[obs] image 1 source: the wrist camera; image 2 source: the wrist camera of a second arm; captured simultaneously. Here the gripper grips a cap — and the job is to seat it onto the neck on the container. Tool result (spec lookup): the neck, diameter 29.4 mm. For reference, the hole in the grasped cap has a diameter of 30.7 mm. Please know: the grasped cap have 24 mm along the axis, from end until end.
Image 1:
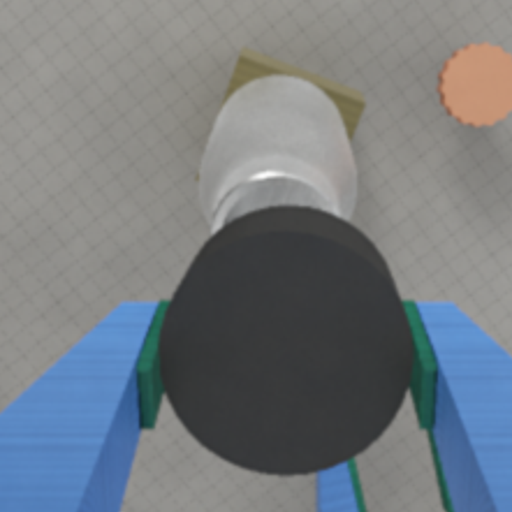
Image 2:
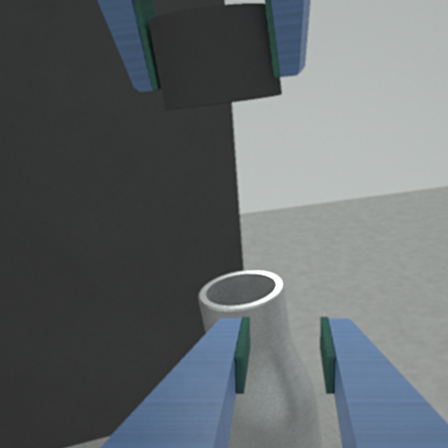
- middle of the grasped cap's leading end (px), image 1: (289, 312)
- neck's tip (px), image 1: (276, 238)
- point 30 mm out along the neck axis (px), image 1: (274, 284)
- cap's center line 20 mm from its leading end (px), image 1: (286, 349)
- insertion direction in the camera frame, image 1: [0.00, -0.33, 0.94]
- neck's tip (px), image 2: (241, 288)
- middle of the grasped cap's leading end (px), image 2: (224, 102)
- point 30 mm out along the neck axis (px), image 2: (226, 203)
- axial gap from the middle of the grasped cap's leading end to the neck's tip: 60 mm
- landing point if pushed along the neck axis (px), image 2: (253, 280)
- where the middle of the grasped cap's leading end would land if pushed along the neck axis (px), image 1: (288, 213)
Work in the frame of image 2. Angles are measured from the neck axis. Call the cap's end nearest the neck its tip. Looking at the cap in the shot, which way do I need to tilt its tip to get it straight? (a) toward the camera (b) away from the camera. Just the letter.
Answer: b
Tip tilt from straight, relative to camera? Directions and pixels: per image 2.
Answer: 7° toward the camera.
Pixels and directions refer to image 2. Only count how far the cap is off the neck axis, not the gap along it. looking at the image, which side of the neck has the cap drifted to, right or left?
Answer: right
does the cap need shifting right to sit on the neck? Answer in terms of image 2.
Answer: no
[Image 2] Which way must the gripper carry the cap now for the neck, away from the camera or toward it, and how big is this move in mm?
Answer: Toward the camera, 5 mm.
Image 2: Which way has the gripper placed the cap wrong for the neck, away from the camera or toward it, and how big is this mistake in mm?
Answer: Away from the camera, 5 mm.
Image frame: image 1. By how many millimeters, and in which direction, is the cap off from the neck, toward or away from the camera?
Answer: 6 mm toward the camera
